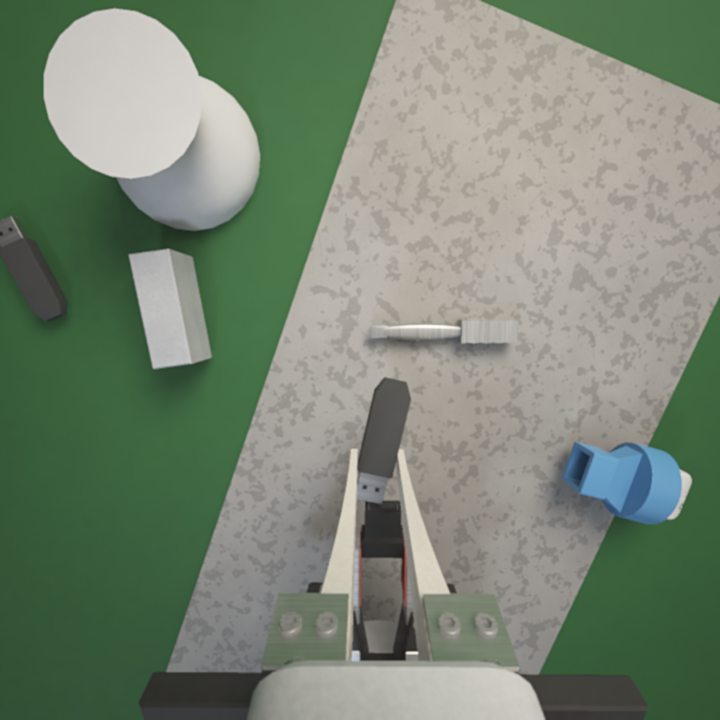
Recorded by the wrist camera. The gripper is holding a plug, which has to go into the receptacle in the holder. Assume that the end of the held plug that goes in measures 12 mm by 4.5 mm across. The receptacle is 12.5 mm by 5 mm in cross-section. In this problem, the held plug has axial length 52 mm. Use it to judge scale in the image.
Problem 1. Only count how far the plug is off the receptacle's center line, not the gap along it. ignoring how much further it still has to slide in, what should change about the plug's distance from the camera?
make it closer
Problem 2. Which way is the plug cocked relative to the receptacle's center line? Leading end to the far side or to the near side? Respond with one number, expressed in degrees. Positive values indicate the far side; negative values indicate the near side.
-15
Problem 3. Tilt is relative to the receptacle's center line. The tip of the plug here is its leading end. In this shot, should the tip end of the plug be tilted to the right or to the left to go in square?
It should be tilted to the right.
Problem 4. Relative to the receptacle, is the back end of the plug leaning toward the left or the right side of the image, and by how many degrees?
Toward the right side, 12 degrees
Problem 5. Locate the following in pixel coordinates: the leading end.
[367, 499]
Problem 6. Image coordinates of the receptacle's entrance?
[382, 506]
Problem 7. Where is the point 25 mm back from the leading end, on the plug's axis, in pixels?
[381, 442]
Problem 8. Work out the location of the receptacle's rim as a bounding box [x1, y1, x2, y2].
[367, 501, 398, 510]
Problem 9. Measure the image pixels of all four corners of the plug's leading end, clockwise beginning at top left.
[353, 494], [381, 499], [382, 504], [353, 498]
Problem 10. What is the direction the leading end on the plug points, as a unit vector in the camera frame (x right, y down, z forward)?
[-0.22, 0.97, 0.08]
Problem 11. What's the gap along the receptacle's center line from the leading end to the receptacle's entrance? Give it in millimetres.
1.9 mm
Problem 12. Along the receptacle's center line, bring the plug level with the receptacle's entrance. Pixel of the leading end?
[367, 502]
